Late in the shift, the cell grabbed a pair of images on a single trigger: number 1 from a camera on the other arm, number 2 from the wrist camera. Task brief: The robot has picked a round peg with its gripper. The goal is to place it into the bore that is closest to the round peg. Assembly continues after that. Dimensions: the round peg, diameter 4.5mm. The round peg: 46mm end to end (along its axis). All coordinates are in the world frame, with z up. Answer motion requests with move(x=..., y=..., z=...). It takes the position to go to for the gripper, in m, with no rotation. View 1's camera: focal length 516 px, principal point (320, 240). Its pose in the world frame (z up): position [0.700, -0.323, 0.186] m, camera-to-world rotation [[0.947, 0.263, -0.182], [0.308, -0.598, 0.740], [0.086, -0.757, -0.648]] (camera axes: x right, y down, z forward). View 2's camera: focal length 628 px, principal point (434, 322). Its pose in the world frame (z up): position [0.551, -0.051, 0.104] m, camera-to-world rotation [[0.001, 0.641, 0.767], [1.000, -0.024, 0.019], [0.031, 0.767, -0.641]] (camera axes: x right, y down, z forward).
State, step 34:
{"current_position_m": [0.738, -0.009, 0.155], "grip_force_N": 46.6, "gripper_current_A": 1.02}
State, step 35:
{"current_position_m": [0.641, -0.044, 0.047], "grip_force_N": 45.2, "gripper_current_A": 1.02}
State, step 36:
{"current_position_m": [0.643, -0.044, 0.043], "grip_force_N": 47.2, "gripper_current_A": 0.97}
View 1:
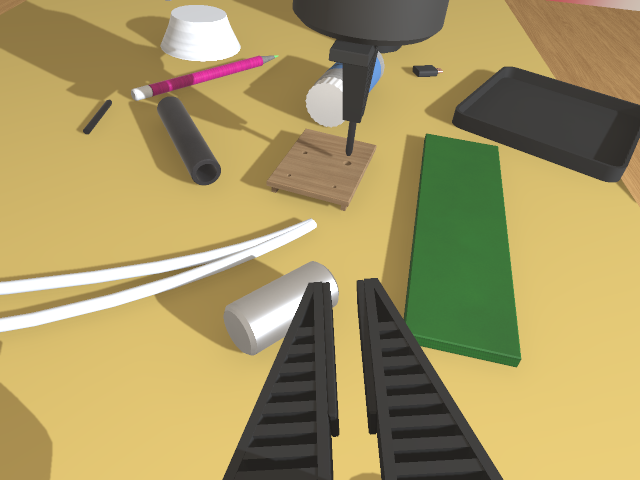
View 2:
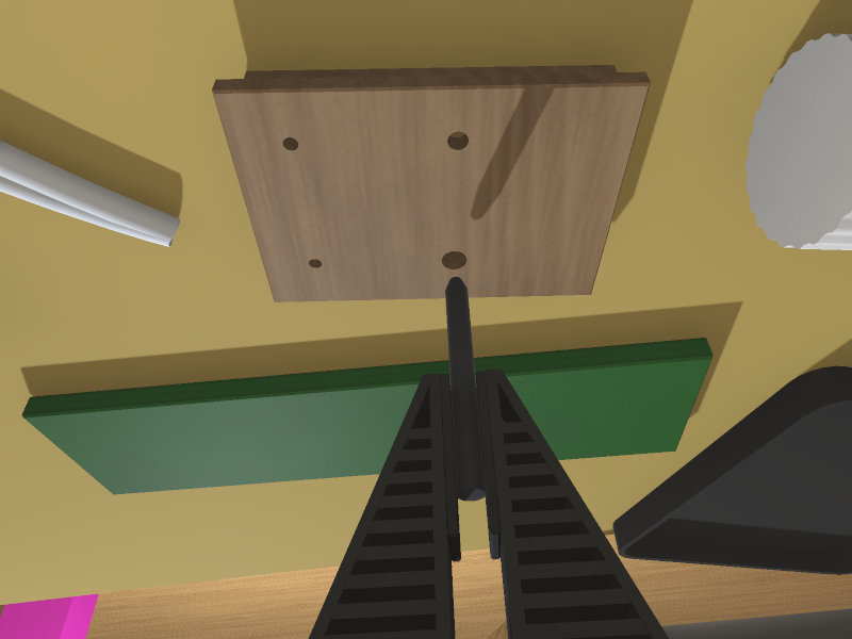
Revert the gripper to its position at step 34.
move(x=0.738, y=-0.009, z=0.155)
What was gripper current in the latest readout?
0.97 A
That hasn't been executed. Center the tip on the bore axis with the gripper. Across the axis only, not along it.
move(x=0.643, y=-0.044, z=0.043)
